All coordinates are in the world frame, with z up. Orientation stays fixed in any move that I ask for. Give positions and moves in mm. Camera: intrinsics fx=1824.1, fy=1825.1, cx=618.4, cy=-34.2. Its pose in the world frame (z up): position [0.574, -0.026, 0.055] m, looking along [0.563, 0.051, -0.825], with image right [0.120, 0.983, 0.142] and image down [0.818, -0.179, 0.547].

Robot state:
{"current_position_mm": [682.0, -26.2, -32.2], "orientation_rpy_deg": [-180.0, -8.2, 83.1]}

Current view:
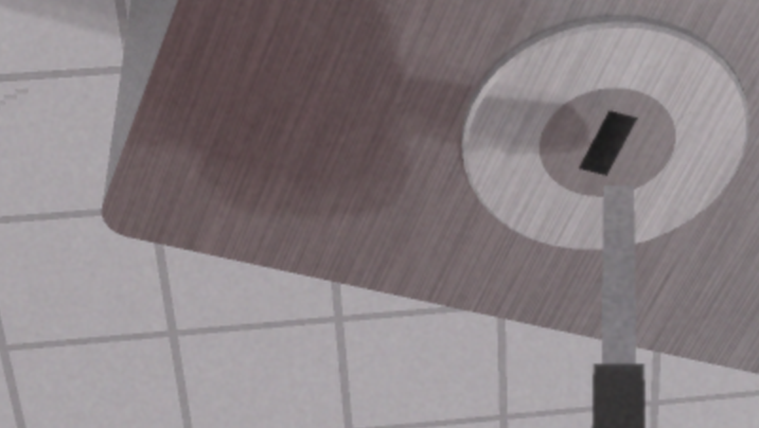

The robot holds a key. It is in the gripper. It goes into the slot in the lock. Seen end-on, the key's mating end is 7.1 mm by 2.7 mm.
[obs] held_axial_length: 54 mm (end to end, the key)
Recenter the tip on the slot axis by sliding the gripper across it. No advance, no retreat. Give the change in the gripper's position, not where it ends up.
[0.0, 0.0, 0.0]
